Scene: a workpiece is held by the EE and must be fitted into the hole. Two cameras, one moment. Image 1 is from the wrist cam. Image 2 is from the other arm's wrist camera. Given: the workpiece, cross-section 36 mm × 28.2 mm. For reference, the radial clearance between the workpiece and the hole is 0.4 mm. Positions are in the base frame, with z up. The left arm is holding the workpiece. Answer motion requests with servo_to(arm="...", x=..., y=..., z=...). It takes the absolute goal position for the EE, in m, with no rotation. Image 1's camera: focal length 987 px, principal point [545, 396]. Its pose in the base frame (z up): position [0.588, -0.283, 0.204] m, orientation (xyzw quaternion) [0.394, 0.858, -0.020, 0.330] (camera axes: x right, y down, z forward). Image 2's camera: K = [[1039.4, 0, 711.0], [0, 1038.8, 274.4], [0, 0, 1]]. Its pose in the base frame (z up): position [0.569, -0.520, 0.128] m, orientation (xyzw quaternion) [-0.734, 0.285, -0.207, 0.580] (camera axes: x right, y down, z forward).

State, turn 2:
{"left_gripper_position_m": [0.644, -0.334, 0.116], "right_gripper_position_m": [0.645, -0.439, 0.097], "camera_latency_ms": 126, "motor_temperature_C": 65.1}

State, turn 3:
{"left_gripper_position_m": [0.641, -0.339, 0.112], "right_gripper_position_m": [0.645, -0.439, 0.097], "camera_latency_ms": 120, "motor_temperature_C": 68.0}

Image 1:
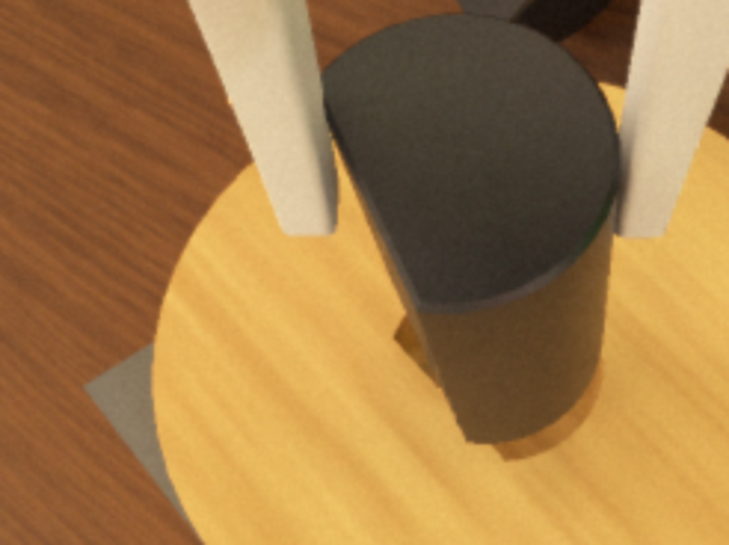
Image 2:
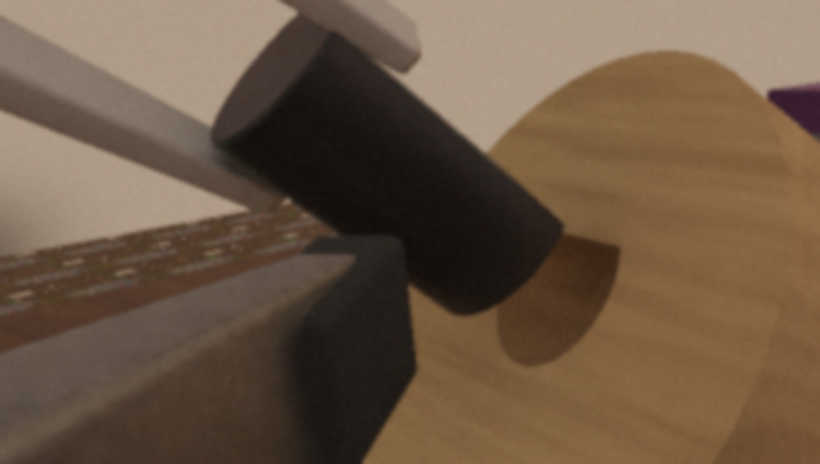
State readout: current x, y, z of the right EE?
[0.645, -0.439, 0.097]

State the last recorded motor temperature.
68.0 C

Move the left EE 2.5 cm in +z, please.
servo_to(arm="left", x=0.641, y=-0.339, z=0.137)
